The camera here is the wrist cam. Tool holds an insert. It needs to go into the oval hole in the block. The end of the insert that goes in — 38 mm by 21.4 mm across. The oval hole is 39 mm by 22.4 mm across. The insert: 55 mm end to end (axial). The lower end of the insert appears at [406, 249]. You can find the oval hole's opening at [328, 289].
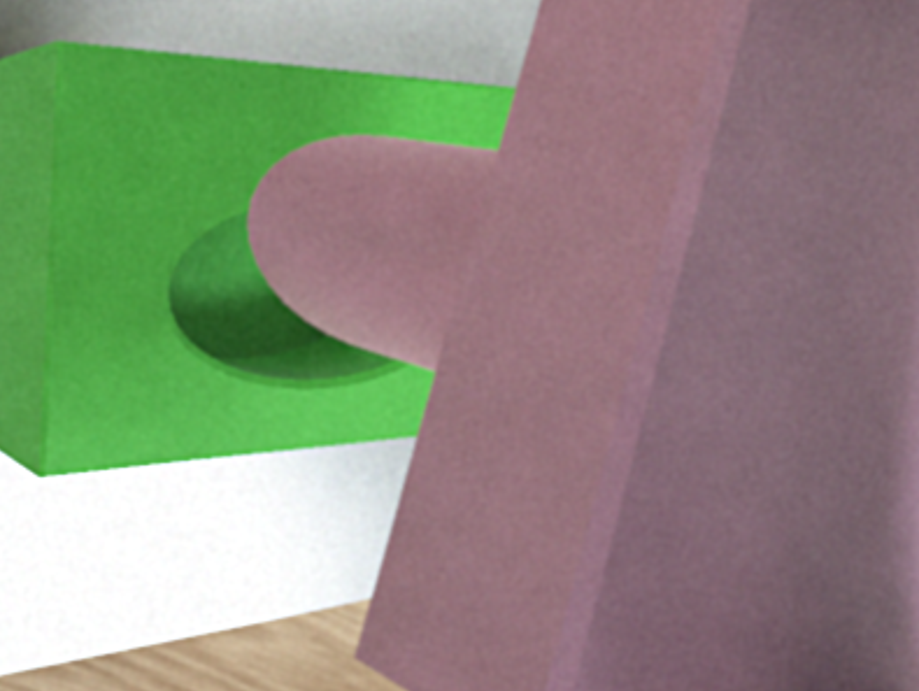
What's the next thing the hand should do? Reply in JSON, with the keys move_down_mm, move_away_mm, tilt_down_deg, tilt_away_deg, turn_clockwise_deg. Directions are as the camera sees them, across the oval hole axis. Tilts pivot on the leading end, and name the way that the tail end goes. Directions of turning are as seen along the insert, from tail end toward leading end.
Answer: {"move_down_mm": 5.3, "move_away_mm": 6.6, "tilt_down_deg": -5, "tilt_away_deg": -8, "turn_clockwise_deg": -14}

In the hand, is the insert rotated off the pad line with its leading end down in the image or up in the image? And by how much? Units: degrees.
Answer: 6° up

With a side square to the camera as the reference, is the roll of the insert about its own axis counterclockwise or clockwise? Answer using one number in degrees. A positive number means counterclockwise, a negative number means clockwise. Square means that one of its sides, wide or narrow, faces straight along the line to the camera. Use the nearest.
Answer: -4

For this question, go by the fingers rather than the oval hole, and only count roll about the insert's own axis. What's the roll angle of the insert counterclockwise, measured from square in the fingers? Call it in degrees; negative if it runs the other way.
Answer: -14

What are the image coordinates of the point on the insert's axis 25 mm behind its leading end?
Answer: [584, 289]

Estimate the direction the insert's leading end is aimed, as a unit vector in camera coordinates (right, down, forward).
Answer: [-0.72, -0.09, 0.69]

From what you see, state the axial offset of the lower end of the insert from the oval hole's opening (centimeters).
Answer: 2.84

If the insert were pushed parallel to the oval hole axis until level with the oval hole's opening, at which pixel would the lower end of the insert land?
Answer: [284, 240]
